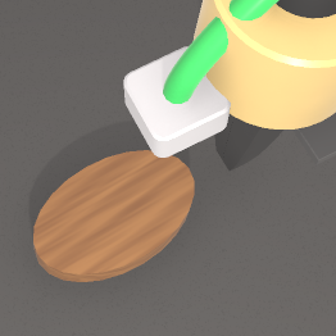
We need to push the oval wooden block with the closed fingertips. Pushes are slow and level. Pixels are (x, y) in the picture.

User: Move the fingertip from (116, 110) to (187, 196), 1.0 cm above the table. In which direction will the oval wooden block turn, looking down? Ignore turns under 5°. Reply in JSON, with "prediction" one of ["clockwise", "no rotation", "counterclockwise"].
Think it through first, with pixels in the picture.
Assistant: In the picture, it goes mostly down.
The center of mass is at (114, 215).
The push's line passes right of the center of mass.
Pushing down, right of the center of mass, turns it clockwise.
Answer: {"prediction": "clockwise"}
